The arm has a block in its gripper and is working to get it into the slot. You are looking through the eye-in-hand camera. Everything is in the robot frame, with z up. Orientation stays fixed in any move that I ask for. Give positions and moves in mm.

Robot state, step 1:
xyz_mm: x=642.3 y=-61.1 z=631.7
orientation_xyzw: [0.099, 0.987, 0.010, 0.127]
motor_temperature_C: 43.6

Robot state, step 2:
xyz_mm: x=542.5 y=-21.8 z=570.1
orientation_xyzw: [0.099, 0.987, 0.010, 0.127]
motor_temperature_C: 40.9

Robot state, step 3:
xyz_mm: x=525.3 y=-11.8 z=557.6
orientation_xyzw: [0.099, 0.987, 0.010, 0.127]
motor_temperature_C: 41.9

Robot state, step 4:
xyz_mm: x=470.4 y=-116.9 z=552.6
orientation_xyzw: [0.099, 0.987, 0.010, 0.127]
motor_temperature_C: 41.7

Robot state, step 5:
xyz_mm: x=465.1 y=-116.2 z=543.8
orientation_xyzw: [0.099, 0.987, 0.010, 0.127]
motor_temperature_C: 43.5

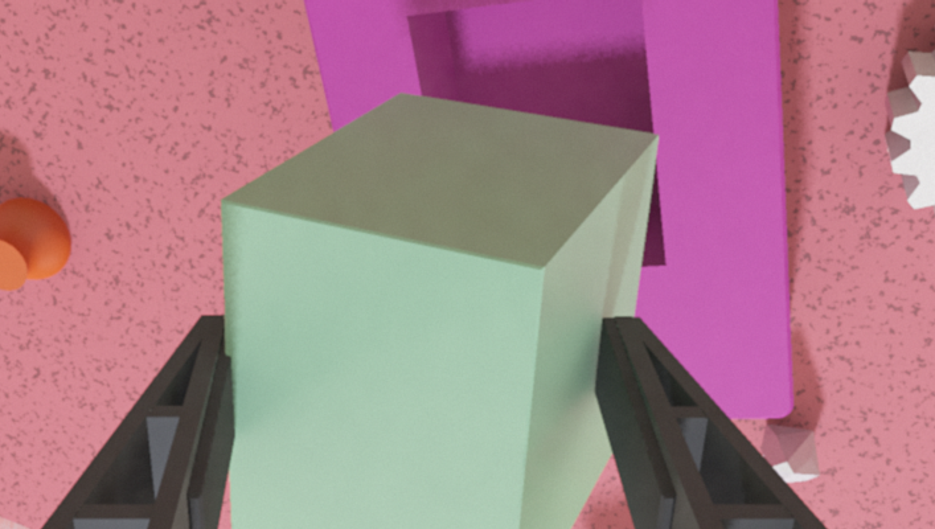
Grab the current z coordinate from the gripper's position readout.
543.8

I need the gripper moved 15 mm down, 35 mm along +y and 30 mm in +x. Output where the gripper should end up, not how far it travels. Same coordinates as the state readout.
x=495.1 y=-81.2 z=528.8

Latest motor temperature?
43.5 C

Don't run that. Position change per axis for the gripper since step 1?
x=-177.2 y=-55.1 z=-87.9
